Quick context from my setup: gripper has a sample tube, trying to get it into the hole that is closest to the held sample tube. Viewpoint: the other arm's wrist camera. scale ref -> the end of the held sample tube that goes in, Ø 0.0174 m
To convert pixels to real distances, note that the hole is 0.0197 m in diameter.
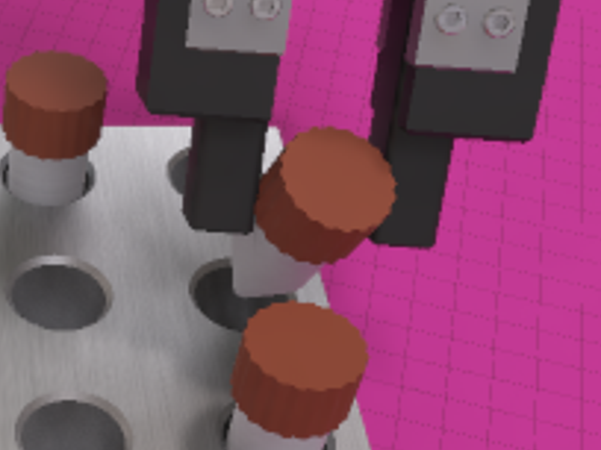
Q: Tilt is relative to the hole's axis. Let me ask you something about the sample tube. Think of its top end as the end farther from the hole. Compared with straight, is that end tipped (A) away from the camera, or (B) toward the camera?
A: B

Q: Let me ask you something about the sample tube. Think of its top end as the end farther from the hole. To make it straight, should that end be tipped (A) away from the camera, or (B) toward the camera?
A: A

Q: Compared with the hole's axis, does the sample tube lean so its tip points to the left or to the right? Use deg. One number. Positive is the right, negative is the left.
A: -14.2

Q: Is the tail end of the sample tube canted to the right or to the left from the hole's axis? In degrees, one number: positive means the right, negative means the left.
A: 14.2

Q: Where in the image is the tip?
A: (243, 288)

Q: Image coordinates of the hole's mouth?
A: (243, 294)

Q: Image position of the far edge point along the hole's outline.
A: (251, 263)

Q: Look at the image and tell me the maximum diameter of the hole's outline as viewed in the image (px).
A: 97

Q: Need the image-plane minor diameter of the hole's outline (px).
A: 64

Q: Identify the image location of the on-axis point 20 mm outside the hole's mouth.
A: (262, 221)

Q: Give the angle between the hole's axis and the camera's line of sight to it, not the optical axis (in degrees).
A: 47.2

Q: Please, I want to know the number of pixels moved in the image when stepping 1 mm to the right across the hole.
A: 4.9

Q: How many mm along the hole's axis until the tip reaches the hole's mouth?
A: 0.9 mm

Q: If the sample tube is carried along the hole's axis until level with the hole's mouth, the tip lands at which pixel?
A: (242, 291)

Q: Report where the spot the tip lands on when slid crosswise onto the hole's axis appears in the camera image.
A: (243, 291)

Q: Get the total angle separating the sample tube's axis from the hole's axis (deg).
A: 21.1
